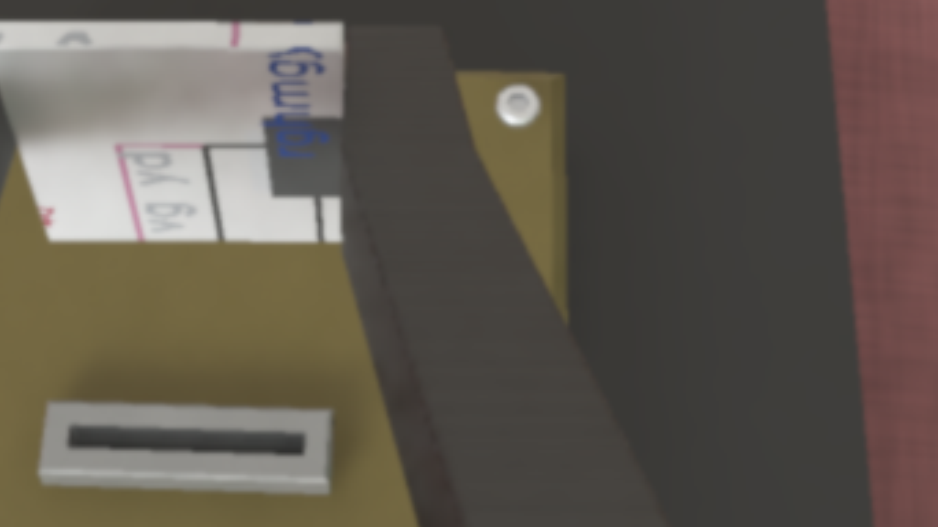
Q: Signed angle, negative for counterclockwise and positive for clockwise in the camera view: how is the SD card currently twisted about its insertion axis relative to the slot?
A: -1.6°

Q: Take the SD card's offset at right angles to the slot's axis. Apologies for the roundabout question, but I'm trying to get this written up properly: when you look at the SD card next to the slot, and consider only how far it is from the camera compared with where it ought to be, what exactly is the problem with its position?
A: It's too close to the camera

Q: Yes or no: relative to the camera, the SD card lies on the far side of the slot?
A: No

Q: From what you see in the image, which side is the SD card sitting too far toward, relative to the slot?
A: The right

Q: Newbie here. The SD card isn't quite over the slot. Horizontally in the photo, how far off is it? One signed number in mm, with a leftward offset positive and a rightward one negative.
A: -5 mm
